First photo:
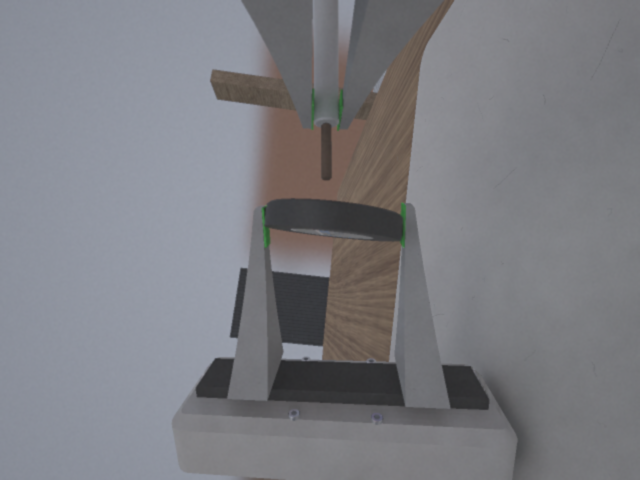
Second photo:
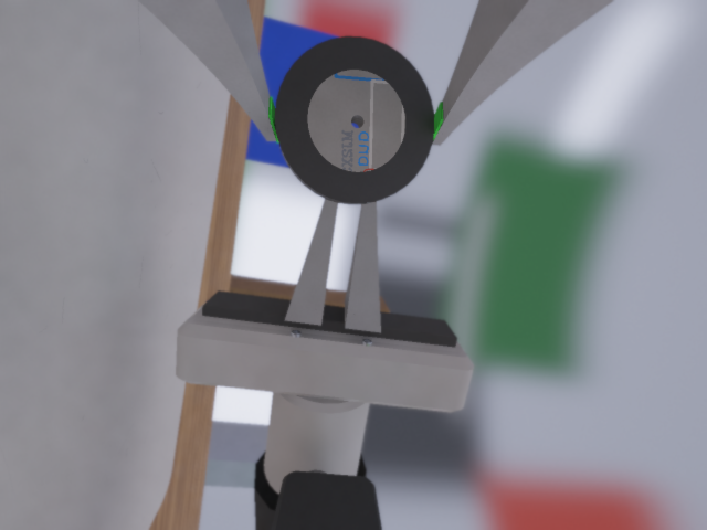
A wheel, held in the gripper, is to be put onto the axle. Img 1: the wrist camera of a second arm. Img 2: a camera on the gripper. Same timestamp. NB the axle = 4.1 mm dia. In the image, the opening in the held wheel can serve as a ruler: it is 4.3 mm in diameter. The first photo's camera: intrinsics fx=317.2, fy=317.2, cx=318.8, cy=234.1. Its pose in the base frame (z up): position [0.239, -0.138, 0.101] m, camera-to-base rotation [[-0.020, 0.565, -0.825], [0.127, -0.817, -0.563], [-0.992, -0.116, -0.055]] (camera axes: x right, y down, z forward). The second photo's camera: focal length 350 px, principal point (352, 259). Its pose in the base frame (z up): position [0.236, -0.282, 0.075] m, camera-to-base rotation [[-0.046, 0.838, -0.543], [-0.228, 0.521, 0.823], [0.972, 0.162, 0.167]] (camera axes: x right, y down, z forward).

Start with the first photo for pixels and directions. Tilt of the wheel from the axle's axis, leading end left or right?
right
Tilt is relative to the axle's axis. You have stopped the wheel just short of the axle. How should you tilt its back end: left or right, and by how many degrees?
Right, 6°
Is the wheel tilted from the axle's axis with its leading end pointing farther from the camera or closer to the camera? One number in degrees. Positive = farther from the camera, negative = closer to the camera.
0
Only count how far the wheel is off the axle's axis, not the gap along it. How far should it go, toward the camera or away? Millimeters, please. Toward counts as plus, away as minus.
+10.3 mm
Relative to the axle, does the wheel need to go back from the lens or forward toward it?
Forward toward the lens, 10.3 mm.
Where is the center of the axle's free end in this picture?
(326, 179)
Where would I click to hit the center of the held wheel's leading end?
(334, 211)
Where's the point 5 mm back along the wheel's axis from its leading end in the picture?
(333, 223)
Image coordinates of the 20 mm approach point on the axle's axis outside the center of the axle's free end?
(326, 232)
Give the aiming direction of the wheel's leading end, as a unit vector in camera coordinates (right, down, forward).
[0.11, -0.99, 0.05]
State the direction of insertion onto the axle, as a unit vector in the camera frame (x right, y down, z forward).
[0.00, -1.00, 0.06]
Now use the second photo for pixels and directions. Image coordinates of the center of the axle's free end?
(357, 164)
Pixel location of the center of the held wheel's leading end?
(353, 129)
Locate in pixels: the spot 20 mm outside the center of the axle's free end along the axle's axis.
(361, 153)
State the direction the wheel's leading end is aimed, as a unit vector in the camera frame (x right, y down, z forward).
[-0.15, -0.09, 0.98]
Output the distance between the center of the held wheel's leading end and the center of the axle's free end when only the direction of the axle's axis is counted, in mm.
10.5 mm
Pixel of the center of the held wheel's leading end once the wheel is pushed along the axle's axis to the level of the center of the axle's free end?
(352, 136)
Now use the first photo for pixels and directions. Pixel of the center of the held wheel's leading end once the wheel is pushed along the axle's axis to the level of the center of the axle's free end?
(334, 185)
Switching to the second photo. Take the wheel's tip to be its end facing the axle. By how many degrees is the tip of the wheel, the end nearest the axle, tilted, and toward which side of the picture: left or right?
6° to the left
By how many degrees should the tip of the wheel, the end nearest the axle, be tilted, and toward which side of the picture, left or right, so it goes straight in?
6° to the right
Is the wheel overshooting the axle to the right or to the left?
left
